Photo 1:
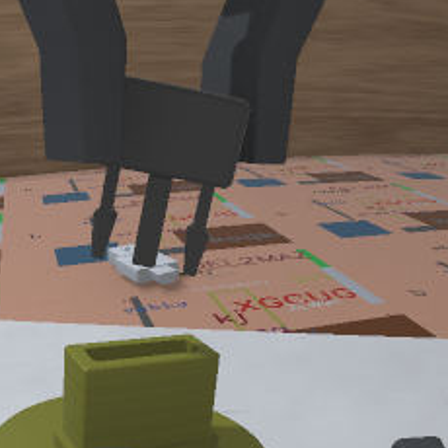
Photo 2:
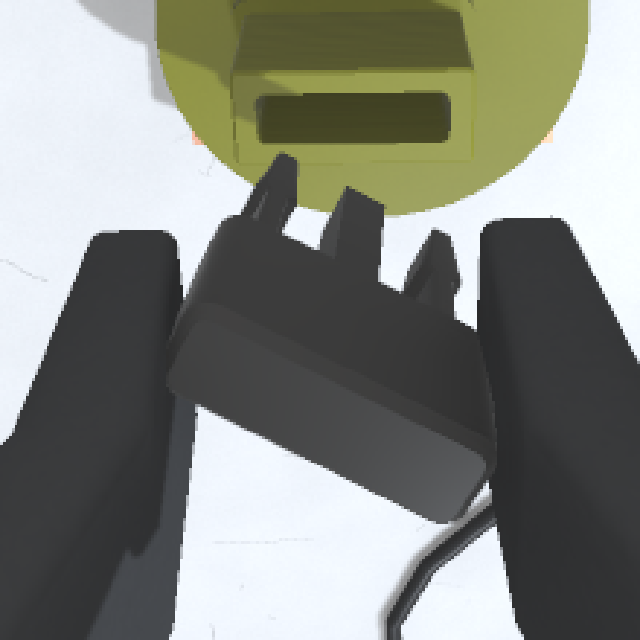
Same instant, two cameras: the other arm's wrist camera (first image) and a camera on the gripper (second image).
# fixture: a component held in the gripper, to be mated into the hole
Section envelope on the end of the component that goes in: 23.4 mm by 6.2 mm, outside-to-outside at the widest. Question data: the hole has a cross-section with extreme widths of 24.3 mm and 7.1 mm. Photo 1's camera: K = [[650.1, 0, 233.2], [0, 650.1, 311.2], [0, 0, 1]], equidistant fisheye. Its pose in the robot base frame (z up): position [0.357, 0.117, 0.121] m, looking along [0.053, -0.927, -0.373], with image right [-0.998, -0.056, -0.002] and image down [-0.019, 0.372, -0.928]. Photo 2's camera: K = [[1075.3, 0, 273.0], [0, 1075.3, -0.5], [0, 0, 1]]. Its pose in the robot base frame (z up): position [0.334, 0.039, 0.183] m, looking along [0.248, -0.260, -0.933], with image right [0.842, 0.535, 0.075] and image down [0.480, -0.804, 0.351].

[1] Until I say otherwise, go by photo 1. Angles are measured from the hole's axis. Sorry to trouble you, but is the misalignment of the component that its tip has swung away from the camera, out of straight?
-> Yes
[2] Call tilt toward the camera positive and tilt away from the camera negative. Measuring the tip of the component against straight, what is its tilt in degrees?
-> -4°
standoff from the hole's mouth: 17.9 mm
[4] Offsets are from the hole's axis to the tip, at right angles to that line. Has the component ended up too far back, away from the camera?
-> Yes
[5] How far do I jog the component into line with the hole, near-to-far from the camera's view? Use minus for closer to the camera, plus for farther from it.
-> -2.5 mm
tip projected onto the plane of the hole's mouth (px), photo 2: (353, 138)
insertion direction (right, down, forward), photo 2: [0.07, -0.36, 0.93]
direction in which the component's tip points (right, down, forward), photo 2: [0.13, -0.26, 0.96]
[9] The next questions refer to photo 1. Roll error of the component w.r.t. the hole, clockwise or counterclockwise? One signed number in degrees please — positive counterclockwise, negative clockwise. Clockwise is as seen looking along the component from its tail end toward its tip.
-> -28
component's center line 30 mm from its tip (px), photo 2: (330, 377)
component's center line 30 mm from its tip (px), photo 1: (173, 116)
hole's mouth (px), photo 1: (143, 349)
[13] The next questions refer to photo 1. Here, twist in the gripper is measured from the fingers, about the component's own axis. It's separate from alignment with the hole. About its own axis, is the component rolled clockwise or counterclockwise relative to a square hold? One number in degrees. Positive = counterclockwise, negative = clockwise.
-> -28
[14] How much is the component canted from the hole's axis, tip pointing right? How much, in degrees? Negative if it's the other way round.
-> -6
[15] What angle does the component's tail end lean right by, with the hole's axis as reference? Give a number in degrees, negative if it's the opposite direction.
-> 6
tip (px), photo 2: (353, 216)
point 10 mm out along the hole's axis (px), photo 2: (352, 158)
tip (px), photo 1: (143, 262)
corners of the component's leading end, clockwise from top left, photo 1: (94, 248), (194, 267), (195, 277), (90, 257)
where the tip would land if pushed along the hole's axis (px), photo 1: (137, 344)
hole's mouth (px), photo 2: (352, 118)
